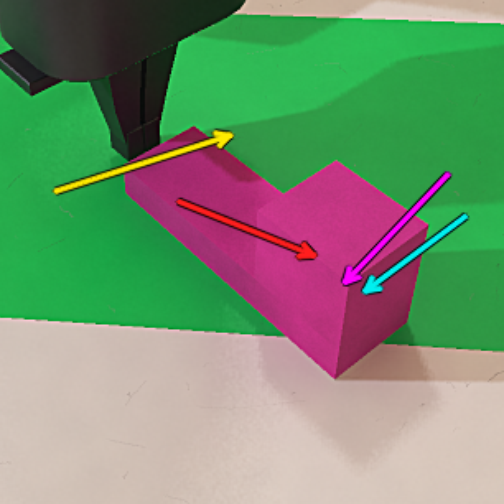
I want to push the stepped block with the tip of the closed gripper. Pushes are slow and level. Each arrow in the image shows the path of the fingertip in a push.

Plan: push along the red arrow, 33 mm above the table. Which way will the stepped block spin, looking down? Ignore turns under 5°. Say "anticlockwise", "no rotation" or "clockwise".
anticlockwise
